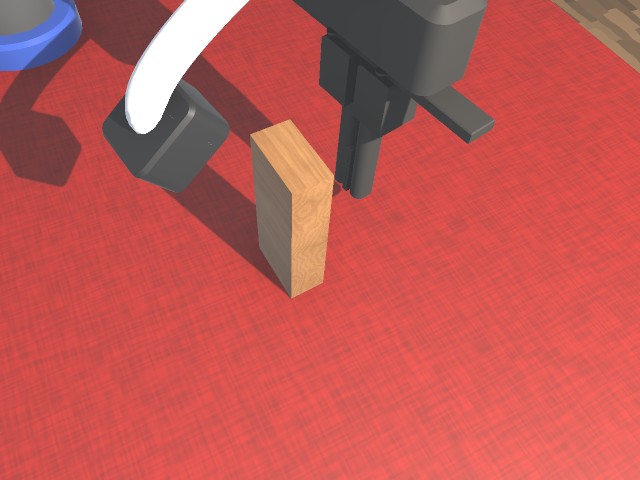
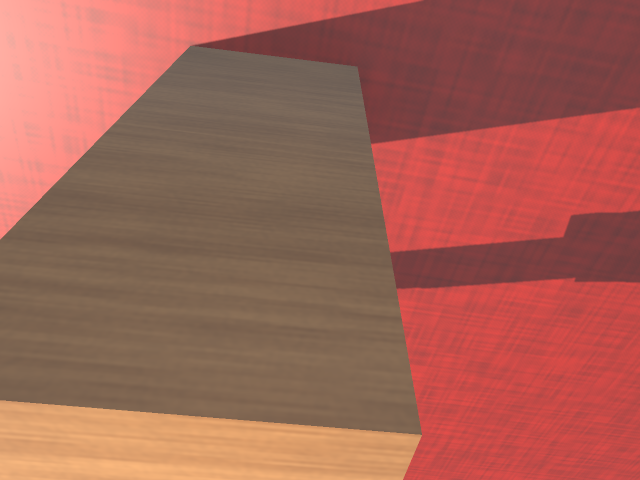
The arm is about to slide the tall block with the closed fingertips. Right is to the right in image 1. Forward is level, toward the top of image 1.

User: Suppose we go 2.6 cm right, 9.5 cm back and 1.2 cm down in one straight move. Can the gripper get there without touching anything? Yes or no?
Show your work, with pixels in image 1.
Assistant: Path of the gripper's tip: [352, 184] to [406, 339]
Height above the table: 2.0 cm to 0.8 cm
Nothing is in the way.
Answer: Yes
